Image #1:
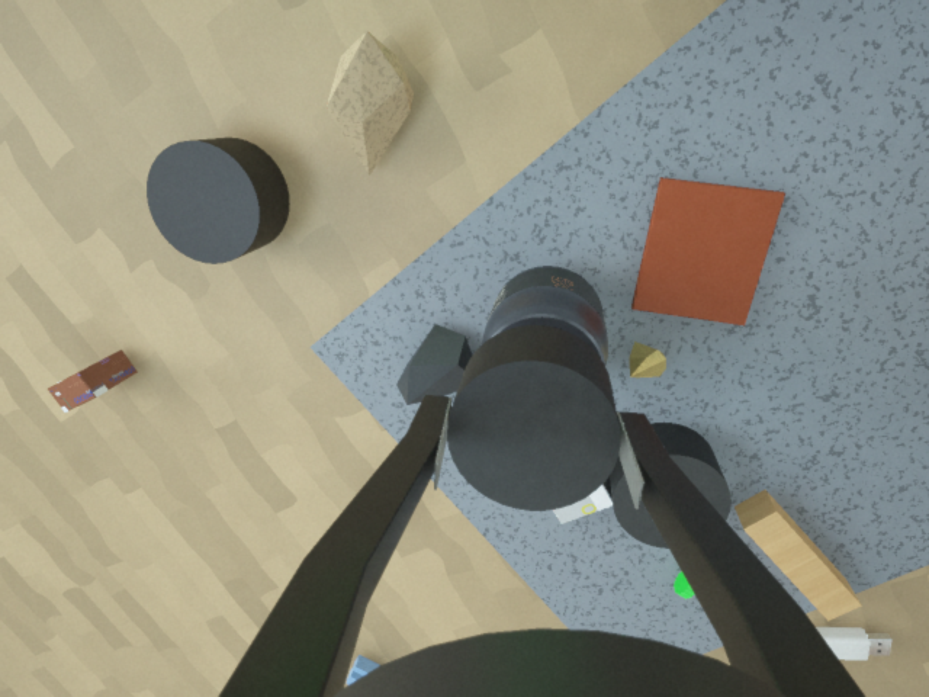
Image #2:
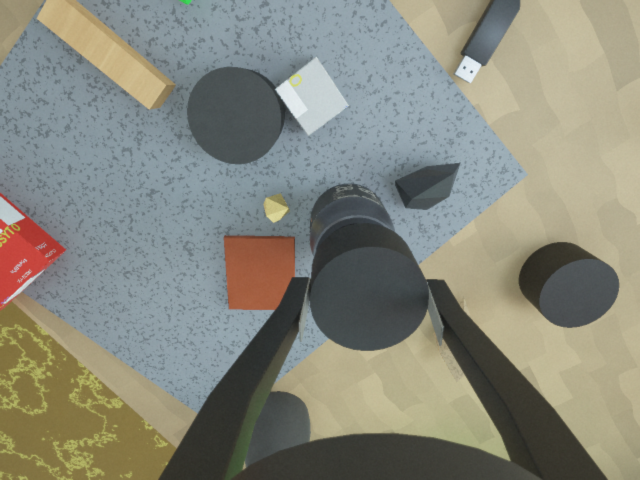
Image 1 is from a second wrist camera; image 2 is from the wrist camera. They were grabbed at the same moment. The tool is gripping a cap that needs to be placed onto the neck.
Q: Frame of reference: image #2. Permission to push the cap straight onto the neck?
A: Not yet. Shift the cap 1.4 mm left. Then push it straight on.
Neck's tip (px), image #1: x=541, y=373
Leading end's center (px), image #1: x=535, y=395
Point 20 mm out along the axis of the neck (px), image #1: x=539, y=396
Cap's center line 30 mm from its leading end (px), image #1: x=531, y=437
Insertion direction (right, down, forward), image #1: [0.16, -0.38, 0.91]
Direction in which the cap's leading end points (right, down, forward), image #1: [0.15, -0.38, 0.91]
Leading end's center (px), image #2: x=362, y=271
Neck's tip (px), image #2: x=356, y=256
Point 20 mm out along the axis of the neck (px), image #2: x=360, y=272
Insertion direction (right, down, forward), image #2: [-0.01, -0.37, 0.93]
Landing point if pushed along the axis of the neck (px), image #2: x=359, y=256
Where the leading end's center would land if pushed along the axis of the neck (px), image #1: x=537, y=373
